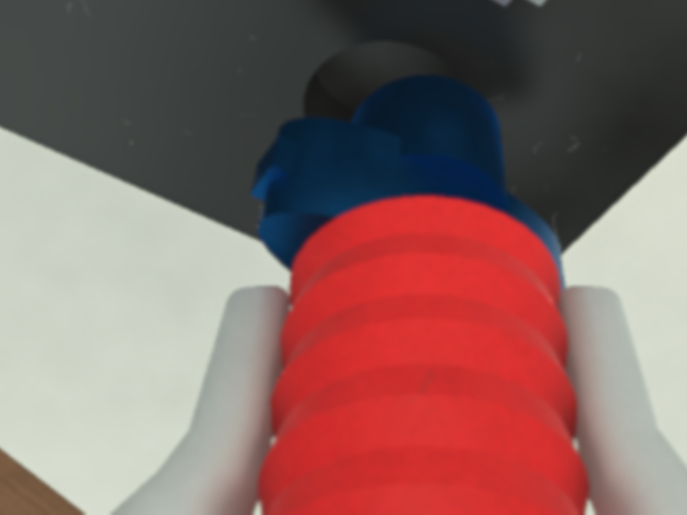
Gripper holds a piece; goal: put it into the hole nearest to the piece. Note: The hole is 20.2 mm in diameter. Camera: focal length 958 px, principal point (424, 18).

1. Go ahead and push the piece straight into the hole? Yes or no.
No. Move the piece 5 mm to the left. Then guide it straight in.
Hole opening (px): (385, 109)
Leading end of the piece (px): (425, 131)
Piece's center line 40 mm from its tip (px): (423, 442)
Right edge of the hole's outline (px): (468, 111)
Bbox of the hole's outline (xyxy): [303, 41, 468, 170]
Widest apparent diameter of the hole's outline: 165 px
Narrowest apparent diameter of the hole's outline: 129 px
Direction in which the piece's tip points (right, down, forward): [0.01, -0.55, 0.83]
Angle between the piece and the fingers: 11°
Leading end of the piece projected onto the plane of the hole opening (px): (425, 108)
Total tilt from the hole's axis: 0°
